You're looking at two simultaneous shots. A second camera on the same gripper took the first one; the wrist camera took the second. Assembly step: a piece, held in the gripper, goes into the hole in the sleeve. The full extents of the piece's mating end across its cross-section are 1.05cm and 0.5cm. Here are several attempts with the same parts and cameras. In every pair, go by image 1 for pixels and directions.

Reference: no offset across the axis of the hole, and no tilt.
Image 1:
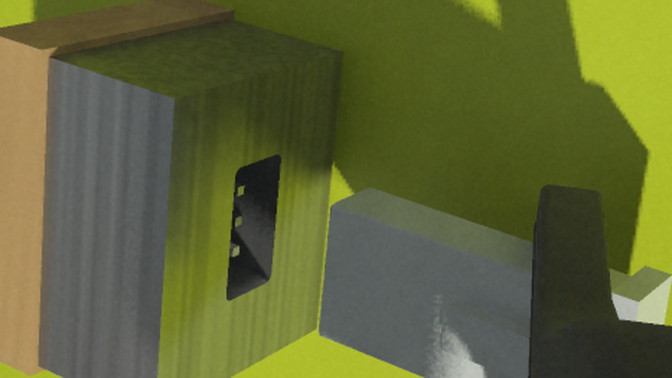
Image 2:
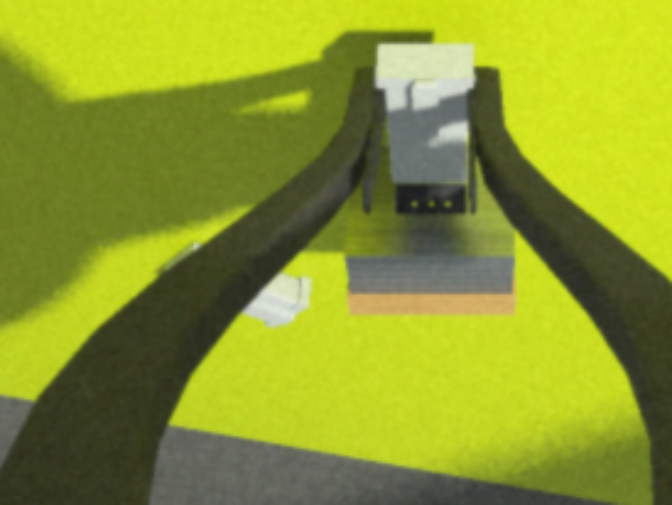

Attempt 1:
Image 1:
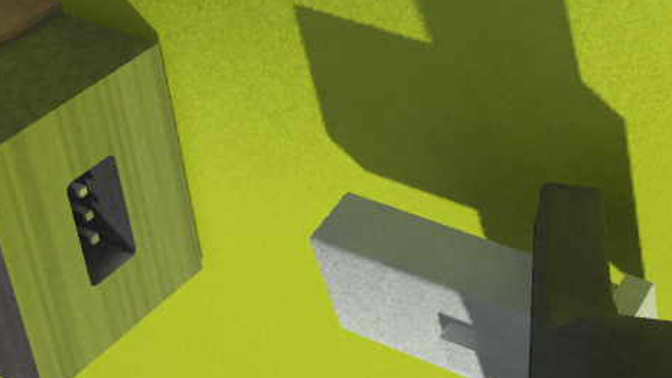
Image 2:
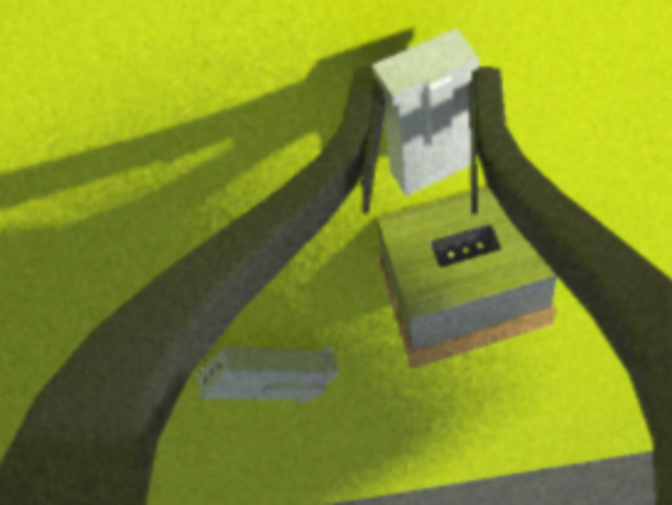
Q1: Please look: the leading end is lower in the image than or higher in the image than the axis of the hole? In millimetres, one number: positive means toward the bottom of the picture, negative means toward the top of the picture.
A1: -4
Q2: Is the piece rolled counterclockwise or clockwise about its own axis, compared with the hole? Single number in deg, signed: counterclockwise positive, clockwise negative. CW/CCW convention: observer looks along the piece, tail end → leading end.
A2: 12
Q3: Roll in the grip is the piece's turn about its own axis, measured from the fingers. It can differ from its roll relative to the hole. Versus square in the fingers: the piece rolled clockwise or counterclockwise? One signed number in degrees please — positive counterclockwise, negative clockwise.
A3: 30
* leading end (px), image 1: (342, 260)

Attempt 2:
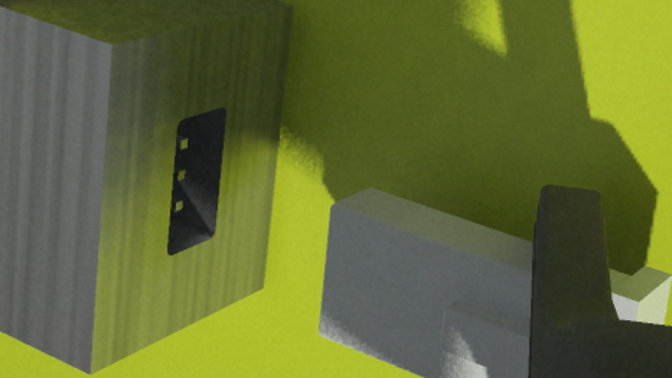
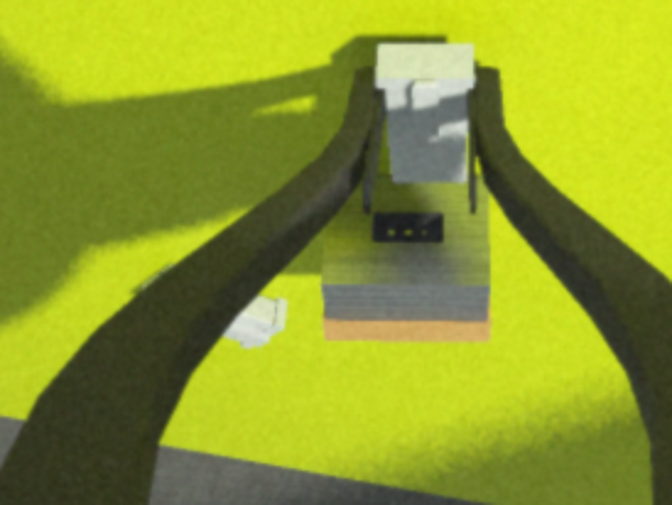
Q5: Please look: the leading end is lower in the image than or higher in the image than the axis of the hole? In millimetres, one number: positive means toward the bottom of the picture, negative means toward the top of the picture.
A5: 1
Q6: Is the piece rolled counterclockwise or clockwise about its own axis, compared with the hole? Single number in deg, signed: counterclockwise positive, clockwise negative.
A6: 0
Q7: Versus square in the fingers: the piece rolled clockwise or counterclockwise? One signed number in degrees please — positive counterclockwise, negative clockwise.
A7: 0
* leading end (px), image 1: (342, 260)

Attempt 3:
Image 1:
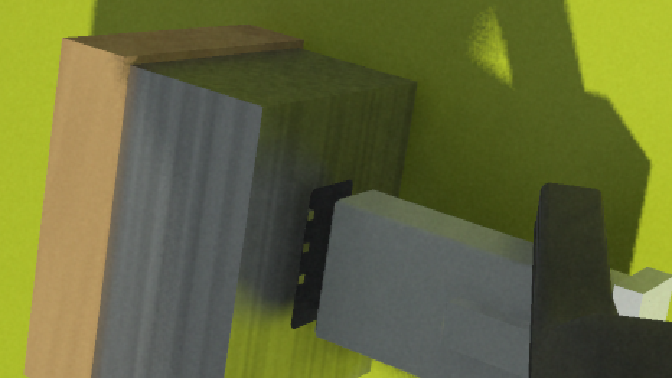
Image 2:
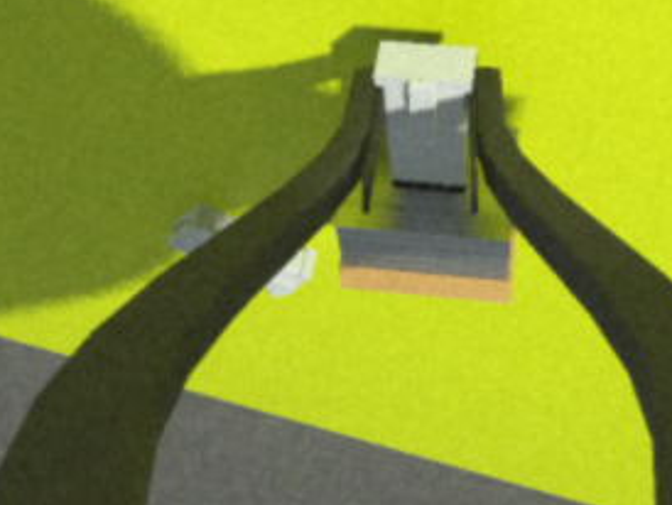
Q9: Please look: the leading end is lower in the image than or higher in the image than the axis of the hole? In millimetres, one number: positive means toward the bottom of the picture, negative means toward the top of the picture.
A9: 0
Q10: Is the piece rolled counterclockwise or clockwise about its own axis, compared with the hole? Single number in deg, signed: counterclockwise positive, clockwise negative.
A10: 0
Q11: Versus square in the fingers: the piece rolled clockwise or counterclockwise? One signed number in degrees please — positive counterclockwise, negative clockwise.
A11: -6
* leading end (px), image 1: (342, 261)
